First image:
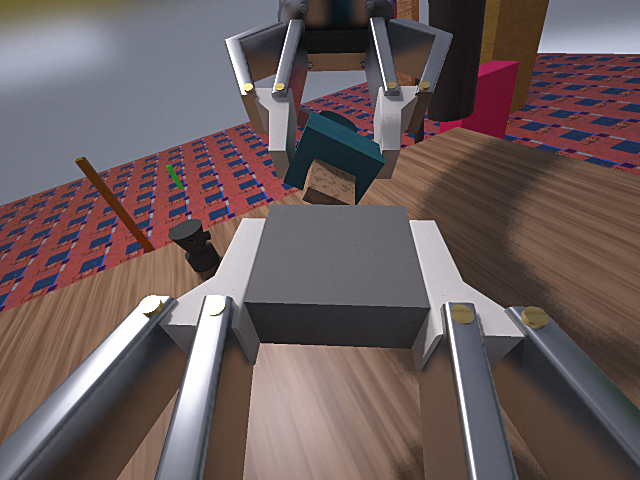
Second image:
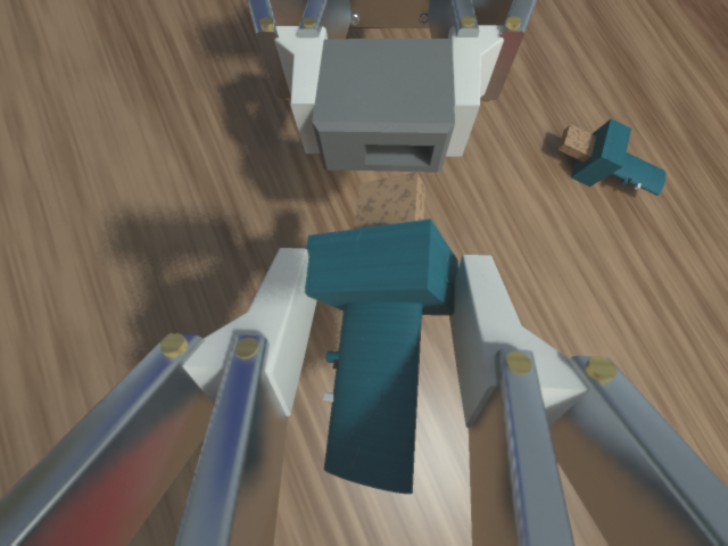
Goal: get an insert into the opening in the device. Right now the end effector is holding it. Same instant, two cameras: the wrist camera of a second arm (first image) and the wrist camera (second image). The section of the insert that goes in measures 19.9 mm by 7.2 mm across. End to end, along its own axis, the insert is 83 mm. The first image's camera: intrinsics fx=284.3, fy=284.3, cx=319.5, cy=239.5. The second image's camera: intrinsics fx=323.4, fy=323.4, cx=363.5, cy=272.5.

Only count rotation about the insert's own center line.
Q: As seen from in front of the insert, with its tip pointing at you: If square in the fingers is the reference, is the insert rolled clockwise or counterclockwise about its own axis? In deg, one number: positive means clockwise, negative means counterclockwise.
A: 26

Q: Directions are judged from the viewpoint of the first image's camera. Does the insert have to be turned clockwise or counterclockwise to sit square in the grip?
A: Counterclockwise

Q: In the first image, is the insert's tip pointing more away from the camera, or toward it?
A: Toward

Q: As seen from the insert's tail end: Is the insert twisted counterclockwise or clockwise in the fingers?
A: Counterclockwise
